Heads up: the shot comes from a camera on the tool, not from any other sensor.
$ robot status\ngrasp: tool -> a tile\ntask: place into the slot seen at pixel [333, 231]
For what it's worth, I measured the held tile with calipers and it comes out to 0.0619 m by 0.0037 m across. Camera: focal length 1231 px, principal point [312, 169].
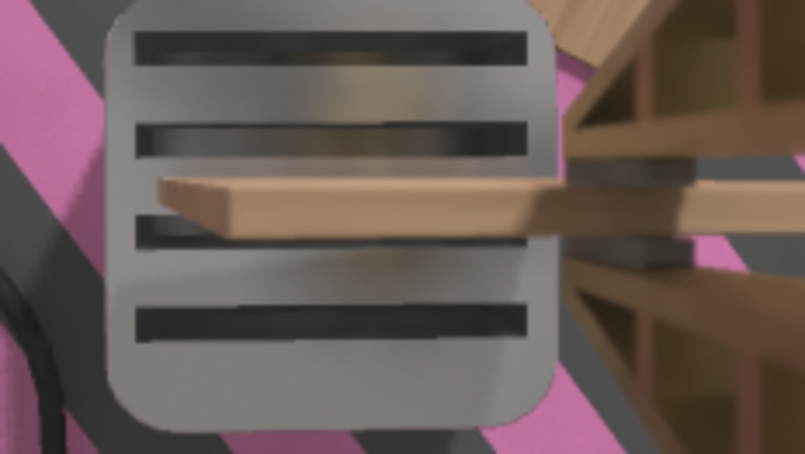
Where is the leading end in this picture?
[362, 190]
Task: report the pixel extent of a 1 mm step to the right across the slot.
6.1
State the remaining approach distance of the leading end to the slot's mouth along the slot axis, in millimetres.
Unclear when looking along the axis: about 4 to 25 mm. A look from the side would settle it.
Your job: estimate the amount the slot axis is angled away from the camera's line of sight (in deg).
5
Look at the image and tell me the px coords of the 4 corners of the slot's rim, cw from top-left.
[135, 215], [527, 212], [528, 247], [135, 250]
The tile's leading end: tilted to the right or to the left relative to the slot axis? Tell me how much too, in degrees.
7 deg left
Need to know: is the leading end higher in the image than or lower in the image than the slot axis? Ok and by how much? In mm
7 mm higher
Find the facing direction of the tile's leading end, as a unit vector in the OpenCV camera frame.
[-0.18, 0.00, 0.98]
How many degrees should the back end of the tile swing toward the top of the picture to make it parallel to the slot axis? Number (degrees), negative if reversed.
-1
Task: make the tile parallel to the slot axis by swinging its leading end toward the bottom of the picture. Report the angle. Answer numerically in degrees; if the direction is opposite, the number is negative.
-1
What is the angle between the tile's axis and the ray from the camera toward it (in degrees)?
13
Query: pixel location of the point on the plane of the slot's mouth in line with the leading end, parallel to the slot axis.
[355, 188]
